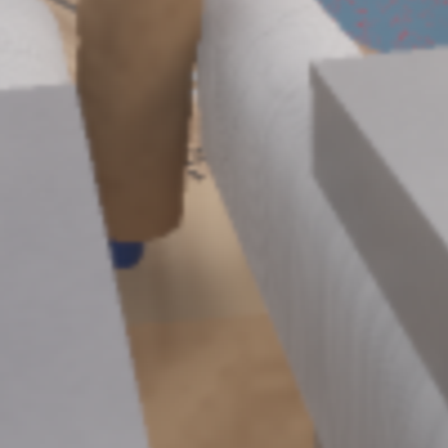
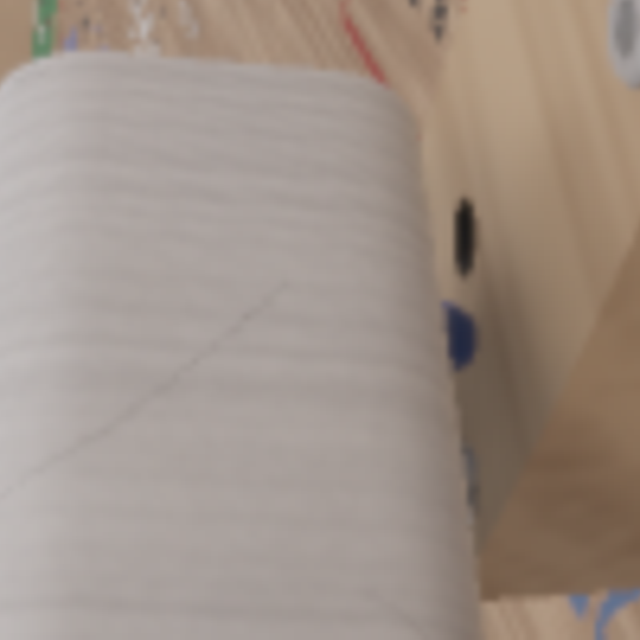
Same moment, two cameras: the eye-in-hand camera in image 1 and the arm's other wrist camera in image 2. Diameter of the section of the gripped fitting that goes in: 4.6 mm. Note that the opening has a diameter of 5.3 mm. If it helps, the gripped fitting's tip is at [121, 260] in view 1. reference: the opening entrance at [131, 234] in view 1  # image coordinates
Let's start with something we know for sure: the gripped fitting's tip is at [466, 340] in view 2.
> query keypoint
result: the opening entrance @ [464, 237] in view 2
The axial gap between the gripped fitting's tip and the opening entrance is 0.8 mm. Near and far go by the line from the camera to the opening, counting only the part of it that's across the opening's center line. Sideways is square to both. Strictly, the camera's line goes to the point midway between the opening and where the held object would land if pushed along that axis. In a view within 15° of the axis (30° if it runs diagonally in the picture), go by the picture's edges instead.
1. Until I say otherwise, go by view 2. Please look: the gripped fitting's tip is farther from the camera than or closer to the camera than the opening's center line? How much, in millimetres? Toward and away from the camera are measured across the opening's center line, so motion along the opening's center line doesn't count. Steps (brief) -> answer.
View 2: leading end at [466, 340], opening at [464, 237]
View 1: leading end at [121, 260], opening at [131, 234]
Let g be the gap along the axis, d the offset away from view 2's camera, and s the offset downward in view 2
s ≈ 6.5 mm
In view 2 it looks -0.2 mm out along the axis: 0.96 g + 0.27 d - 0.01 s = -0.2
In view 1 it looks -1.1 mm across the axis (right is positive): -0.81 d - 0.58 s = -1.1
Solving: g = 0.8 mm, d = -3.3 mm
So: 3.3 mm closer
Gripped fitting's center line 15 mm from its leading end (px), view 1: [131, 127]
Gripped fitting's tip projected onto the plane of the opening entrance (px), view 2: [478, 339]
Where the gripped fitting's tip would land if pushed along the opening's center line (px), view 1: [122, 267]

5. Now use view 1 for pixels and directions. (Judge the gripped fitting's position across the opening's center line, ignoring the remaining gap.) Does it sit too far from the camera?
No.
